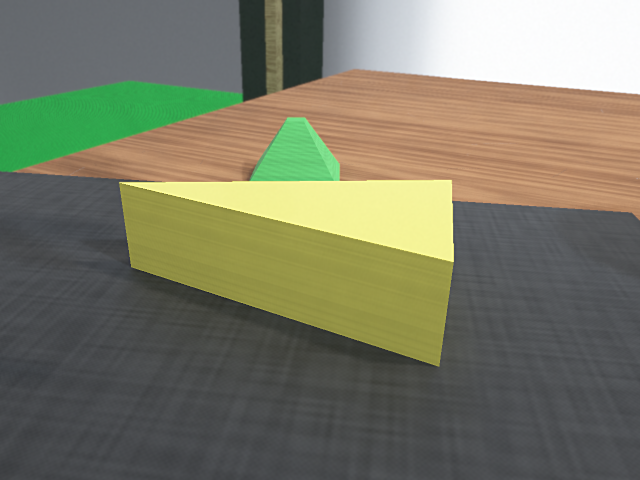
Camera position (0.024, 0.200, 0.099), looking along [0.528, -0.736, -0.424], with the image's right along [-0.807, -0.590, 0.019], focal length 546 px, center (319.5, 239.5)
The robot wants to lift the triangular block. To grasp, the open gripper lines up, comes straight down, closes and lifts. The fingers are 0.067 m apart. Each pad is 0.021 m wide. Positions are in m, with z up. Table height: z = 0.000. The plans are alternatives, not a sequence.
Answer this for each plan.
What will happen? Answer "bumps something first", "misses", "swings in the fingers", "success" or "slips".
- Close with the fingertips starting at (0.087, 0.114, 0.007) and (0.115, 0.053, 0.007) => bumps something first
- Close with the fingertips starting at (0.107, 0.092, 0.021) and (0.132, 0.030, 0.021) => success
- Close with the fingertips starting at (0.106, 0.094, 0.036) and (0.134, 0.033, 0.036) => misses
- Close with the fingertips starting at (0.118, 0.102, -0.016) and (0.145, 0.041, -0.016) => bumps something first
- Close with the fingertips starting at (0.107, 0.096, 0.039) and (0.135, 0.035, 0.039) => misses
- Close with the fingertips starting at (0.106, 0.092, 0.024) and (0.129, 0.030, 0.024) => success
